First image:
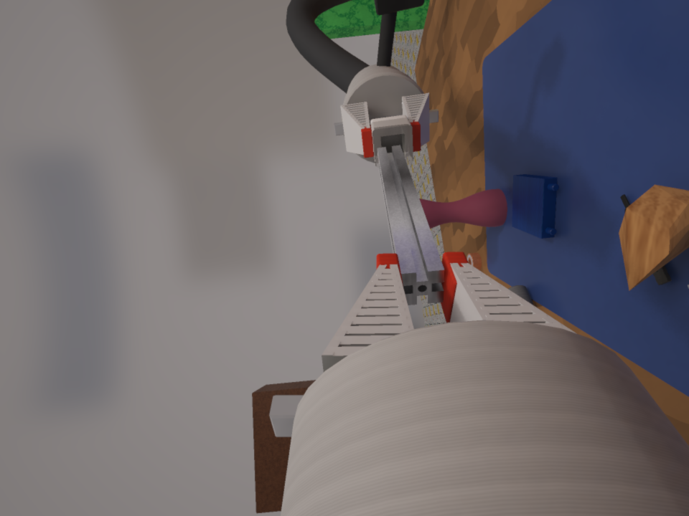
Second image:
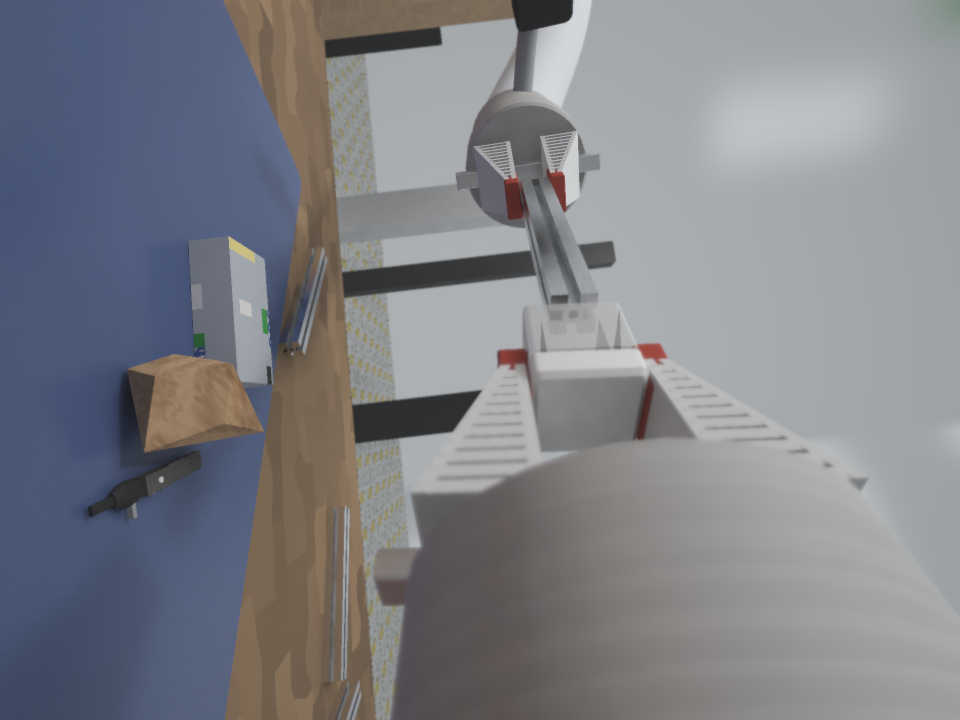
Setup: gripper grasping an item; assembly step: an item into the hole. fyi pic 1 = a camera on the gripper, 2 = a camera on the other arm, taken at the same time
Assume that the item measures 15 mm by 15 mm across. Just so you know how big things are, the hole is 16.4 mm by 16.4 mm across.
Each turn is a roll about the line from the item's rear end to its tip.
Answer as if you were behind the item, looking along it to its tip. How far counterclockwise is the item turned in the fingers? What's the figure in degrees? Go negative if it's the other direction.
+5.2
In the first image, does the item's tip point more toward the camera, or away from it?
Away
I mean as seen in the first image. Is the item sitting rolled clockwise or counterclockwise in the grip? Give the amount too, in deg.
Counterclockwise, 5.2°
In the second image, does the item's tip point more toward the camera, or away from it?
Toward
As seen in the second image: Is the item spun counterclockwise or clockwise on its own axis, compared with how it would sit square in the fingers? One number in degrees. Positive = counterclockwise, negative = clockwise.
-5.2
